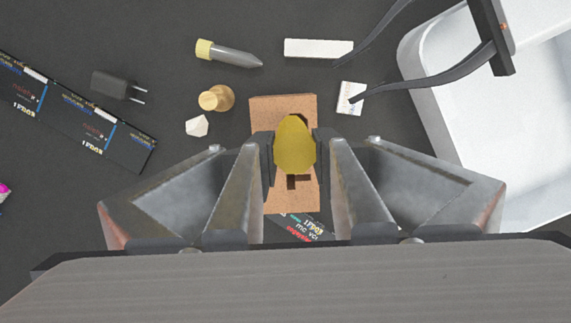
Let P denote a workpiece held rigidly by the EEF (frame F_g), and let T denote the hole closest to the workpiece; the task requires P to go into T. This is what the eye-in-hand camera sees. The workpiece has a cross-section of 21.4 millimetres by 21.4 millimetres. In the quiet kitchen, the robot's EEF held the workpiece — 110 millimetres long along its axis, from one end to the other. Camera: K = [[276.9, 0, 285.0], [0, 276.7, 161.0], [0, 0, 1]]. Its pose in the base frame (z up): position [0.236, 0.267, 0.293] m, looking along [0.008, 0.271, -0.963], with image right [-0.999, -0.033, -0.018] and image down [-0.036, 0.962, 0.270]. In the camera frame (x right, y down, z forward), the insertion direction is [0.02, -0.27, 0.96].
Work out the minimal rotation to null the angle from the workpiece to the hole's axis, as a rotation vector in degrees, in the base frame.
[-2, 0, 0]

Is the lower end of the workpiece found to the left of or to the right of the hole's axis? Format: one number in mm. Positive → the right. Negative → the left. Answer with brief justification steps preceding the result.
Tip at (291, 127), hole at (295, 125)
Gap along the axis ≈ 8.1 mm
Pushed straight in, it lands at (291, 126)
Its miss has a component of 4.2 px to the left
Scale that way ≈ 1.09 px/mm
Offset = 4.2 / 1.09 = 3.9 mm
=> -3.9

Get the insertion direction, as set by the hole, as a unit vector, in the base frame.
[0.00, 0.00, -1.00]

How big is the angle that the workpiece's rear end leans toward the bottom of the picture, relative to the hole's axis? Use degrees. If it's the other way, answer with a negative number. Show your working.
Tip at (291, 127)
50 mm back along its center line: (292, 135)
If it were straight, that would be at (292, 138)
The difference has a component of 2.4 px toward the top of the picture
At about 1.38 px/mm, that's 2.4 / 1.38 = 1.7 mm
Its rear end leans asin(1.7 / 50) = 2° that way, so its tip points toward the bottom of the picture
=> -2

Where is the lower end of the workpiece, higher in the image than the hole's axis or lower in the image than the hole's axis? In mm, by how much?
0.6 mm lower
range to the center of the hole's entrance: 25.6 cm
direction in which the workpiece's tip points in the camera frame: [0.01, -0.24, 0.97]
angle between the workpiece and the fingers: 2°
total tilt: 2°
